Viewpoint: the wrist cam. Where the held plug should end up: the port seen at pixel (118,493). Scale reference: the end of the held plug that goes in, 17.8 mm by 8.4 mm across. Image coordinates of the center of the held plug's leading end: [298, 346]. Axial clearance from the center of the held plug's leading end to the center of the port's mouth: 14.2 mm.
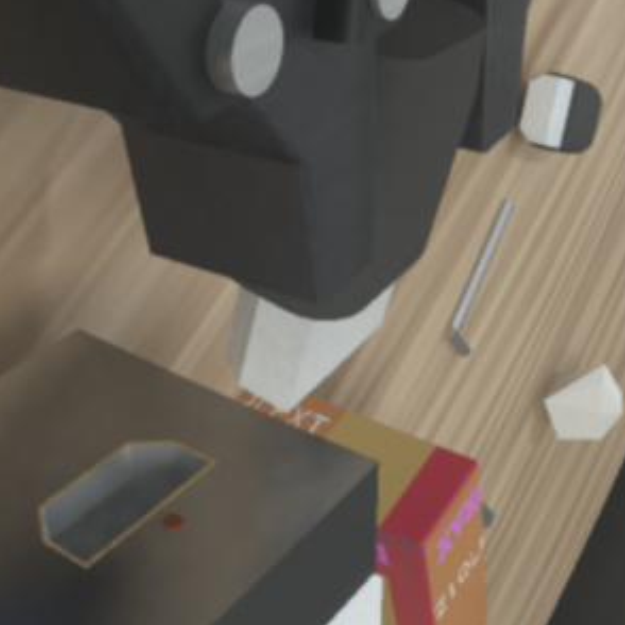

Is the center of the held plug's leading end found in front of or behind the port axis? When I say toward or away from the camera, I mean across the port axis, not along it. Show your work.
Tip at [298, 346], port at [118, 493]
Gap along the axis ≈ 14.2 mm
Pushed straight in, it lands at [301, 463]
Its miss has a component of 16.0 px away from the viewer
Scale that way ≈ 6.58 px/mm
Offset = 16.0 / 6.58 = 2.4 mm
Final answer: behind

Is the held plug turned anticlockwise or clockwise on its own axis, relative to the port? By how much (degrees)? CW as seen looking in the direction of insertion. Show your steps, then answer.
Across its tip, its midline runs from [261, 326] to [336, 367]
Matched to the port, that would run from [263, 324] to [334, 369]
So it's rolled about 5° anticlockwise
Final answer: 5° anticlockwise

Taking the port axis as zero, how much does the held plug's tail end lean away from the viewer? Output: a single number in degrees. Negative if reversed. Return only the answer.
-6

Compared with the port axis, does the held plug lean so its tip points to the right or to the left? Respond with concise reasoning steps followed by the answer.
Tip at [298, 346]
30 mm back along its center line: [379, 52]
If it were straight, that would be at [293, 35]
The difference has a component of 81.2 px to the right
At about 12.36 px/mm, that's 81.2 / 12.36 = 6.6 mm
Its tail end leans asin(6.6 / 30) = 13° that way, so its tip points to the left
Final answer: left
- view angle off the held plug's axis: 53°
